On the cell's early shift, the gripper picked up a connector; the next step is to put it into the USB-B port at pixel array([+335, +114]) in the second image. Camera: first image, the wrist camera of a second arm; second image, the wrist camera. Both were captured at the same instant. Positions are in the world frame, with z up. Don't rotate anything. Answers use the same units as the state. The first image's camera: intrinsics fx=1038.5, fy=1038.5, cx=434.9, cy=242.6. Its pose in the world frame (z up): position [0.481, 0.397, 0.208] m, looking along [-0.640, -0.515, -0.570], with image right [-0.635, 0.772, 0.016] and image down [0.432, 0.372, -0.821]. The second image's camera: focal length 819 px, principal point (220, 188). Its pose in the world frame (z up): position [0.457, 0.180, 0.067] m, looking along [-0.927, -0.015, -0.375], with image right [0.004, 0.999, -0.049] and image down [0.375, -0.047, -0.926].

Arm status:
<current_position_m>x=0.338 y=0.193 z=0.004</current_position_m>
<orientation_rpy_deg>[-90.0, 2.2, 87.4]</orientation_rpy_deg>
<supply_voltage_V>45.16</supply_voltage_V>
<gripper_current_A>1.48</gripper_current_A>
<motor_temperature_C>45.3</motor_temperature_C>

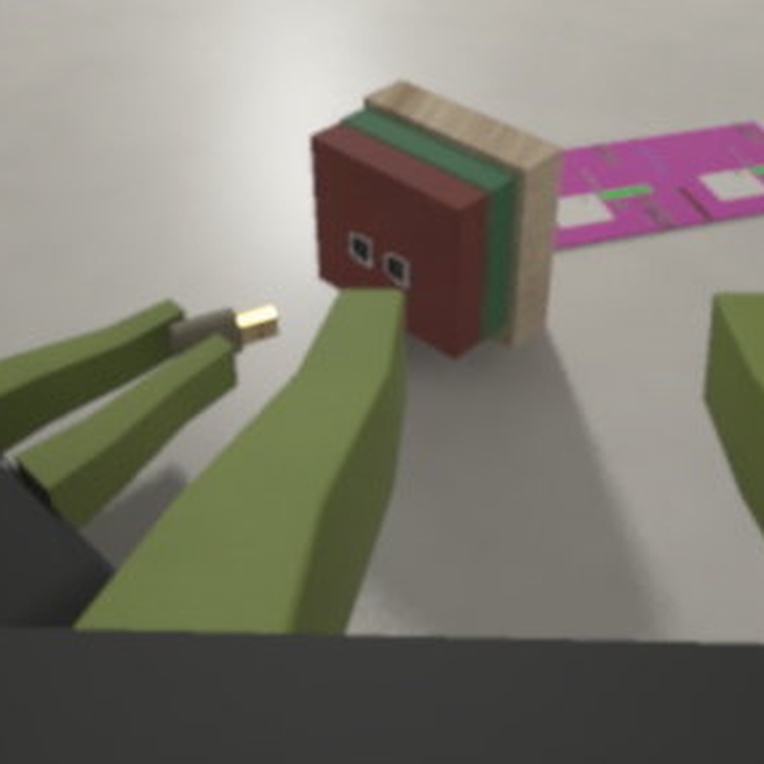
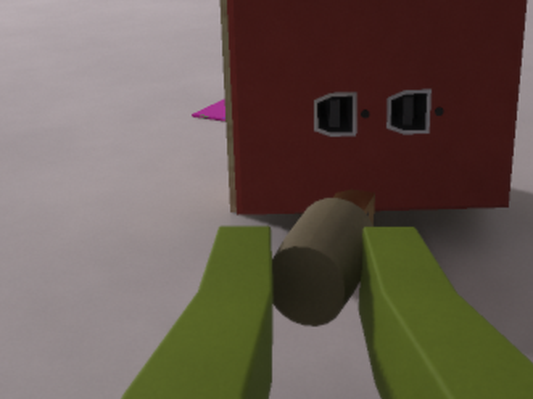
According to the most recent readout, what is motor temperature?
45.3 C

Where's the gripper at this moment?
x=0.338 y=0.193 z=0.004
